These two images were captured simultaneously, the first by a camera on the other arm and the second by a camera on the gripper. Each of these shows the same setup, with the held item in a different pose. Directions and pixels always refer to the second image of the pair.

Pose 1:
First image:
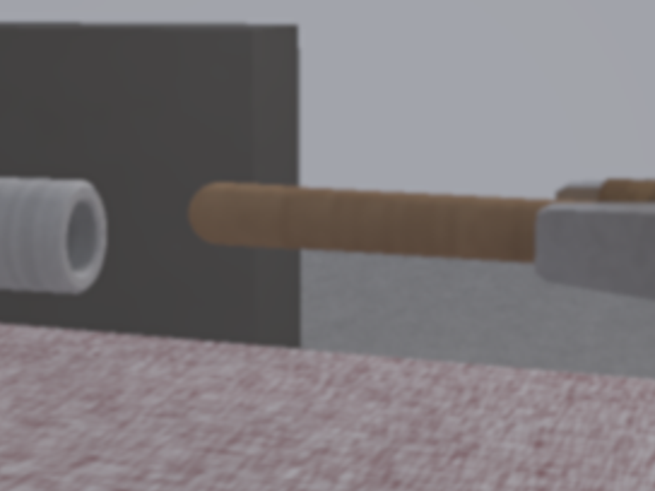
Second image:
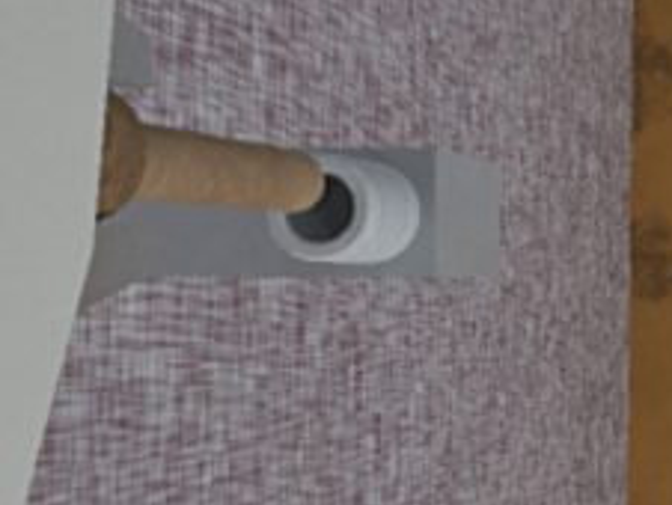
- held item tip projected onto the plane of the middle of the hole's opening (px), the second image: (350, 189)

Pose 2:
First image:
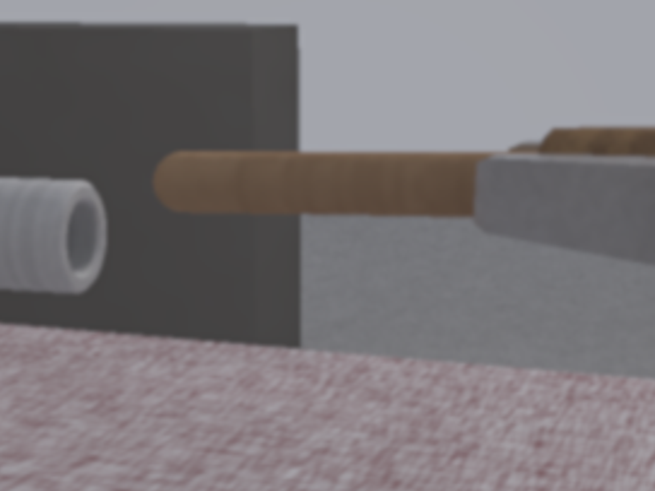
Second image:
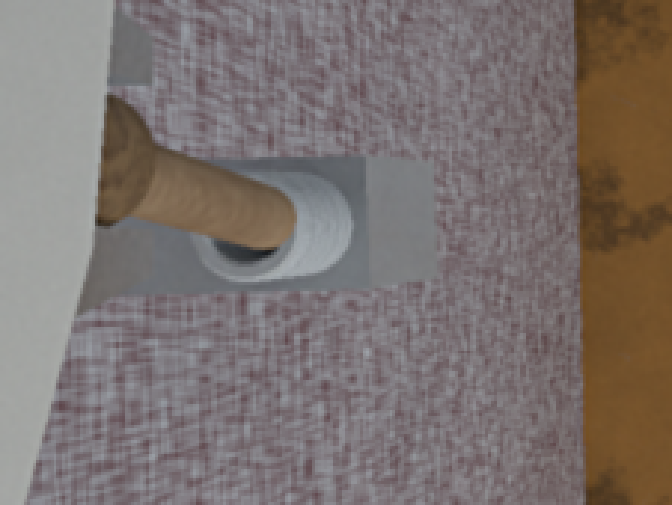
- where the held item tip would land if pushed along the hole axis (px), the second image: (305, 219)

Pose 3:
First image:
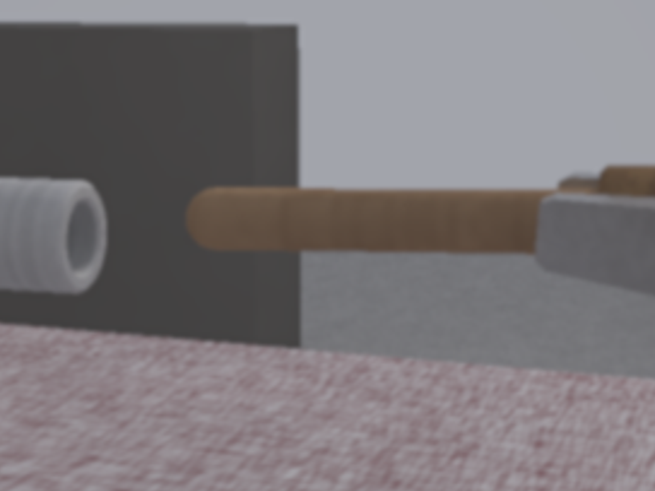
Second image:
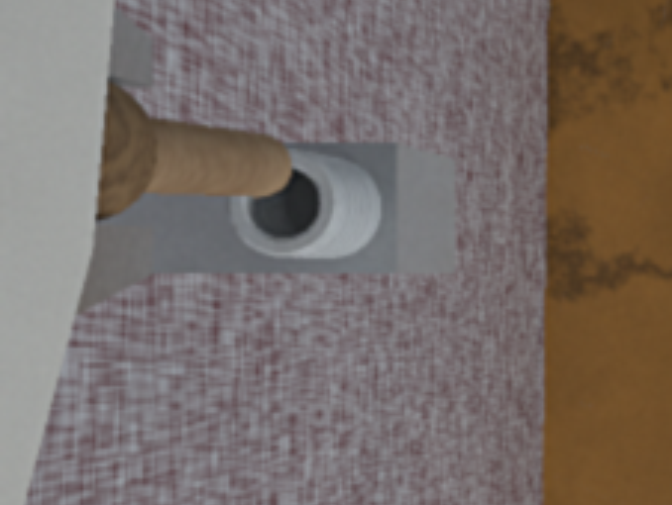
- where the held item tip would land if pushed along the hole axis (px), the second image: (311, 173)

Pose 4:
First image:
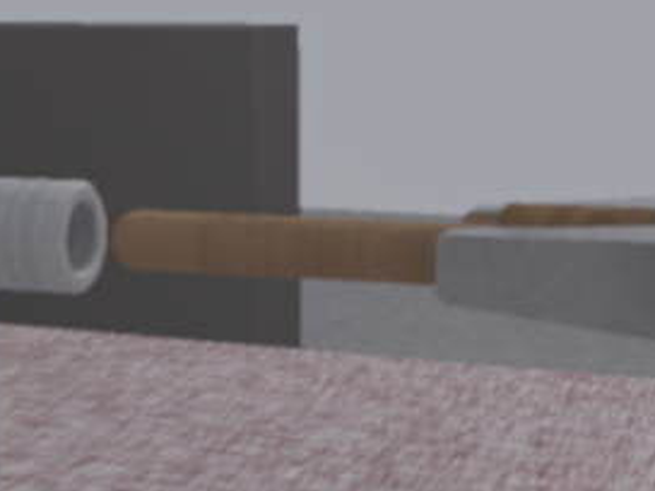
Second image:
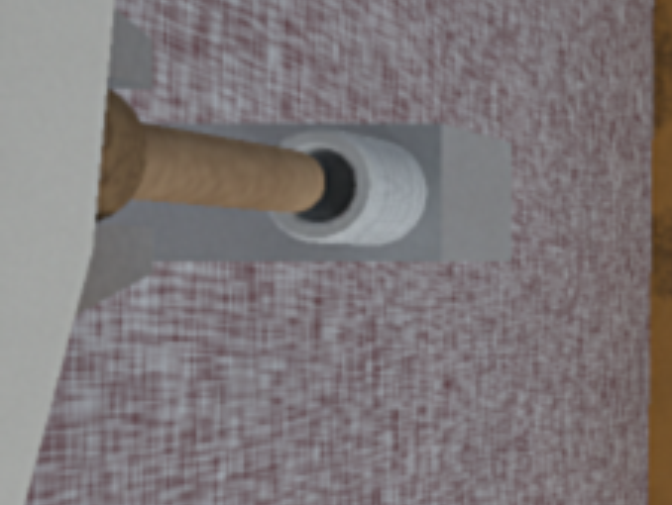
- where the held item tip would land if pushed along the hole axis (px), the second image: (316, 184)

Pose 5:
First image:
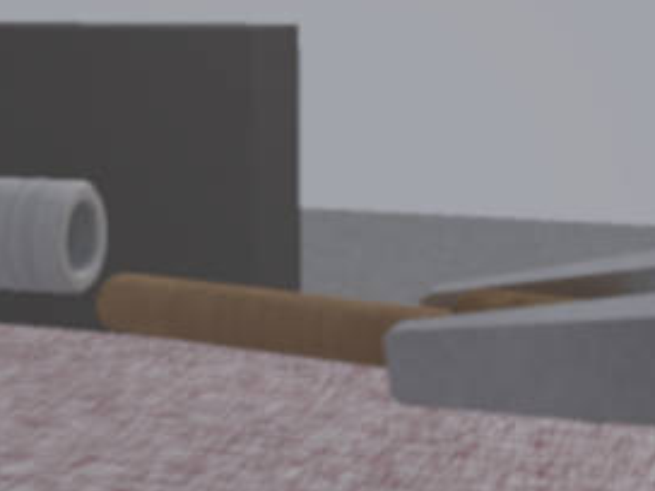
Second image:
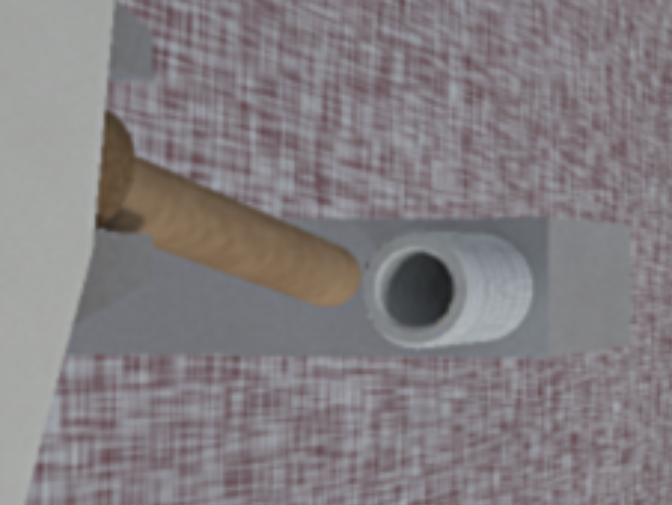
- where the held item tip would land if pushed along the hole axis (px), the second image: (353, 281)
